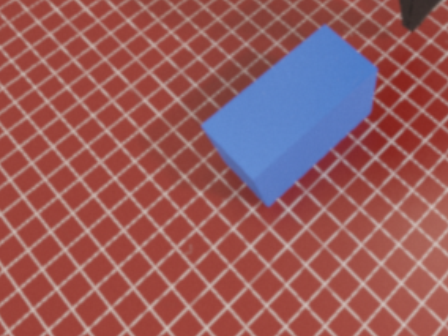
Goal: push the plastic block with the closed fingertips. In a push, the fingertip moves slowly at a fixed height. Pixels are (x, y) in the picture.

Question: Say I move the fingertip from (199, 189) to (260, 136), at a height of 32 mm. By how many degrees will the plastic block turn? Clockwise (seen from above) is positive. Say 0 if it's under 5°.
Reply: 0
